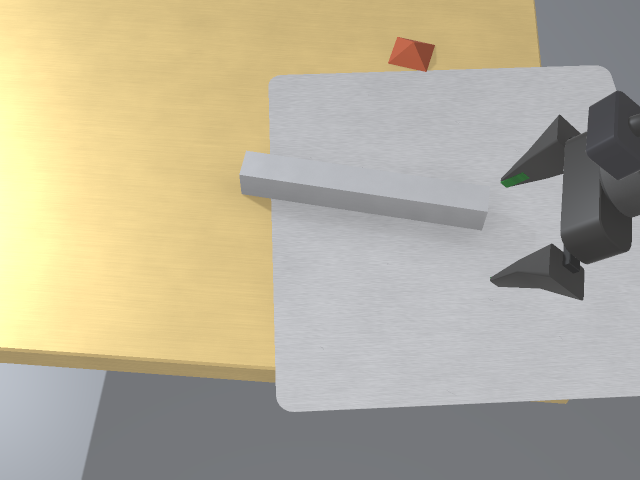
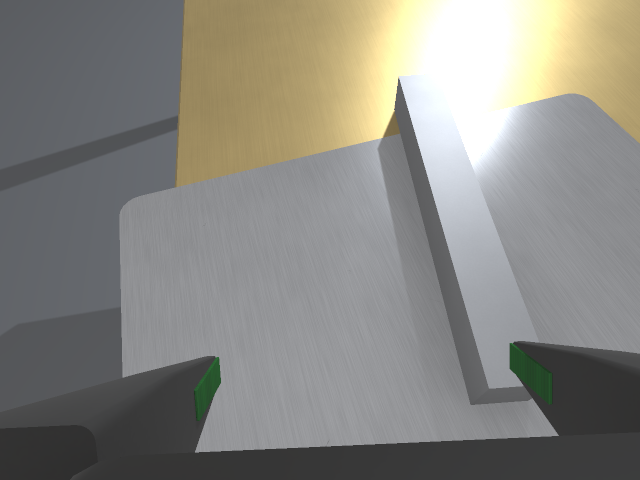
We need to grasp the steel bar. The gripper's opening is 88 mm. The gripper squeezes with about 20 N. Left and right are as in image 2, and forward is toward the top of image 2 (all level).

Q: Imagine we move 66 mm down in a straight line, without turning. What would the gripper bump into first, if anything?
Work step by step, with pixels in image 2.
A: Path of the gripper's tip: (364, 362) to (356, 411)
Height above the table: 82 mm to 16 mm
Nothing is in the way.
Answer: Nothing
